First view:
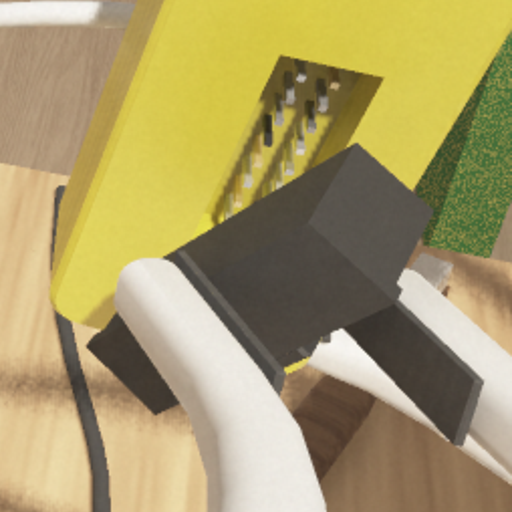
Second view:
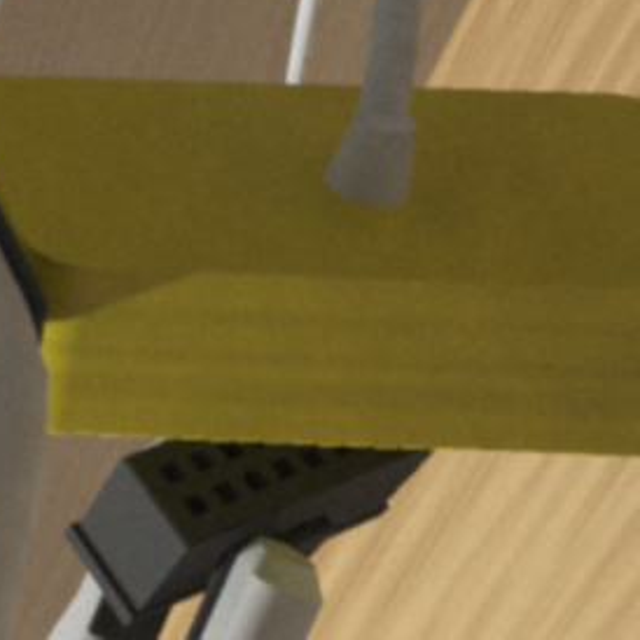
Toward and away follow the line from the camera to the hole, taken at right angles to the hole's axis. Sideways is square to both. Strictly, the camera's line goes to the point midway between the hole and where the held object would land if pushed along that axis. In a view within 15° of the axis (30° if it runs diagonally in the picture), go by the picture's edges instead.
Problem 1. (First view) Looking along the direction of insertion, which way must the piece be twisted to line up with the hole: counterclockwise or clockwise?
counterclockwise
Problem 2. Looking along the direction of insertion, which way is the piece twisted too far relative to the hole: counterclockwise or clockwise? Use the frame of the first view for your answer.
clockwise
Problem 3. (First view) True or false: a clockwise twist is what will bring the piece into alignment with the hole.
False
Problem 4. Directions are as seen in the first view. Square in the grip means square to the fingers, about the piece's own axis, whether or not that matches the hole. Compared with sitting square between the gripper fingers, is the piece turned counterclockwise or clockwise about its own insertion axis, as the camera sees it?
Clockwise
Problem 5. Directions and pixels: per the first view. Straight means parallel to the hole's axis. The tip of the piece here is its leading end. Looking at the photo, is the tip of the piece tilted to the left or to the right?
To the right.
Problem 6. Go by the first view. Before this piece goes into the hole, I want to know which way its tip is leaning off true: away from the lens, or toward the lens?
Away from the lens
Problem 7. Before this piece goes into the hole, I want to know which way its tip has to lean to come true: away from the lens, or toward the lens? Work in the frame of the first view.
Toward the lens
